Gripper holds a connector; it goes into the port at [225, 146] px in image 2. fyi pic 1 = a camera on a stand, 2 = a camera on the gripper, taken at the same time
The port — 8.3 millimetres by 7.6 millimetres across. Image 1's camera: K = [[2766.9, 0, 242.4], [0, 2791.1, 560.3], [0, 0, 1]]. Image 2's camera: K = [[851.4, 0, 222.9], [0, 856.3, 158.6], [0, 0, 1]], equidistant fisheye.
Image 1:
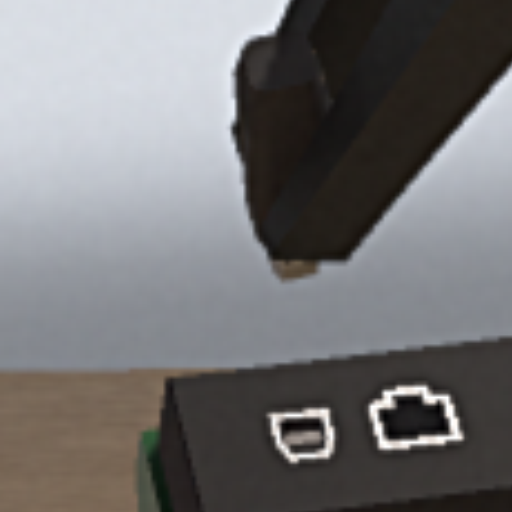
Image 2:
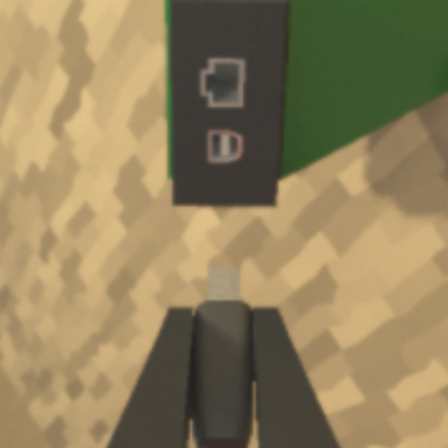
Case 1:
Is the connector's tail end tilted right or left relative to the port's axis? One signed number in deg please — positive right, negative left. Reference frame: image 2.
-1

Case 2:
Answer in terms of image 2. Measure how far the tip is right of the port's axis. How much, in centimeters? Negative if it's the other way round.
0.0

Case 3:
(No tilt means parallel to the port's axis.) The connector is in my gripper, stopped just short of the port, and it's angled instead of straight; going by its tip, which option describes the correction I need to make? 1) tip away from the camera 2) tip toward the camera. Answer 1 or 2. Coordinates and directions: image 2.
1

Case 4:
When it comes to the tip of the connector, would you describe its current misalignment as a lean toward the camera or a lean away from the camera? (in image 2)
Toward

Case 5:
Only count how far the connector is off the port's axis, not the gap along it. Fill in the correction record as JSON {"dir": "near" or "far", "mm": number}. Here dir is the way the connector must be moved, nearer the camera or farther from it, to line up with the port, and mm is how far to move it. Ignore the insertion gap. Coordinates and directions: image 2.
{"dir": "near", "mm": 8}

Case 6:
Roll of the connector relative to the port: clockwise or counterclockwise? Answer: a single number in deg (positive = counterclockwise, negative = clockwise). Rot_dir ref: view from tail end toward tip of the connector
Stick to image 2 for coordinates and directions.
1

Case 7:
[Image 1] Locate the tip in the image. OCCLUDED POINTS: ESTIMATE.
[295, 260]

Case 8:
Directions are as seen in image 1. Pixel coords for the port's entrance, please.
[304, 435]

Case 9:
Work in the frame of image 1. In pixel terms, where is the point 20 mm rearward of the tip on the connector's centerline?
[288, 181]

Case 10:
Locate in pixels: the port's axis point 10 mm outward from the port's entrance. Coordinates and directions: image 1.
[311, 402]

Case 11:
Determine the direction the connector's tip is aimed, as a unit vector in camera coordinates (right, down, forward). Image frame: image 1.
[0.06, 0.50, 0.87]

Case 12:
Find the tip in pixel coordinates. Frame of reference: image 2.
[224, 278]

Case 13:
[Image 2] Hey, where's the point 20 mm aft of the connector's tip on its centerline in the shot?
[223, 344]

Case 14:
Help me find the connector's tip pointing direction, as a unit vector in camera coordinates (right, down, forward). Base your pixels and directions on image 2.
[0.01, -0.64, 0.77]

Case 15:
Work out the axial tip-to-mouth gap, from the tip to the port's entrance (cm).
5.0

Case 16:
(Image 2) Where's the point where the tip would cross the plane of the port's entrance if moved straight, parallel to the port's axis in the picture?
[224, 170]

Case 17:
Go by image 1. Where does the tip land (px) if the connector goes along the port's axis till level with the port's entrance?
[258, 440]

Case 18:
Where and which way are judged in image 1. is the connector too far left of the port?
yes
